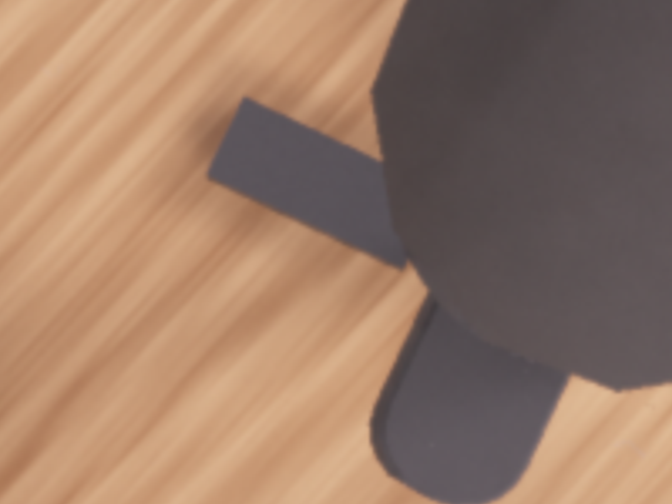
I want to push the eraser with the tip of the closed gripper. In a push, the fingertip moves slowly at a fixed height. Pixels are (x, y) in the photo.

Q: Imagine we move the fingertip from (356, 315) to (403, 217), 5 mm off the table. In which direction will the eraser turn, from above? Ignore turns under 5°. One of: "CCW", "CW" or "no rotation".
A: CCW
